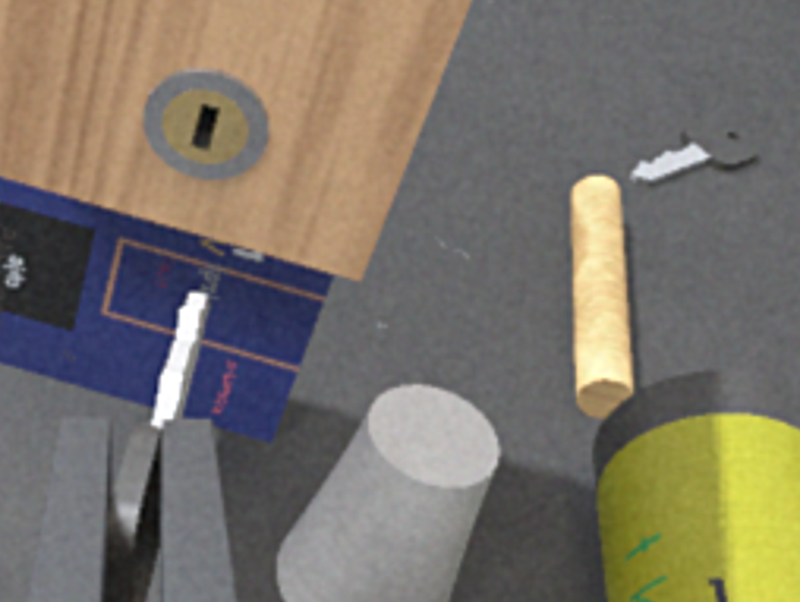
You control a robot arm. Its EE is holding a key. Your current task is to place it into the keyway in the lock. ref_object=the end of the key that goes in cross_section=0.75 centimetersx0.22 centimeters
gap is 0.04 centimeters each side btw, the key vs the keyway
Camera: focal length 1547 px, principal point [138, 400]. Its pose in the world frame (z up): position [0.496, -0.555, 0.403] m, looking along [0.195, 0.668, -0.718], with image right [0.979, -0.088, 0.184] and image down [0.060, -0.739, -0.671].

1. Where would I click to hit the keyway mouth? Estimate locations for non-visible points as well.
[205, 127]
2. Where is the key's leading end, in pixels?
[198, 299]
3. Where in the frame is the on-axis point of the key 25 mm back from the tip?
[162, 430]
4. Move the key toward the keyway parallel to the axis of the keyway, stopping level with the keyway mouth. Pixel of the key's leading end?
[245, 137]
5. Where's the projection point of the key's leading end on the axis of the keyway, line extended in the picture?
[152, 288]
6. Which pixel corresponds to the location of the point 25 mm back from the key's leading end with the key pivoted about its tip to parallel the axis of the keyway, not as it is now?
[160, 427]
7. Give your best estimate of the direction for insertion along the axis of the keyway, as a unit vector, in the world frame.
[0.30, 0.95, 0.00]
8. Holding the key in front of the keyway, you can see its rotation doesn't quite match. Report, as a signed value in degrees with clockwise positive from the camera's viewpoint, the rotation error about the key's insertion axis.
-12.1 degrees
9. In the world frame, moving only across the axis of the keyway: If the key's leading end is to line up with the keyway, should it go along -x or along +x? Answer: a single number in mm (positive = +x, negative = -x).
-6
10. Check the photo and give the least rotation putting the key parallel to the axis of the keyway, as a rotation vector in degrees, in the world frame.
[-1, 0, -1]
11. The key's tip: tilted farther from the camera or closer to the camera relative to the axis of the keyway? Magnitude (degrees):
0.8° closer
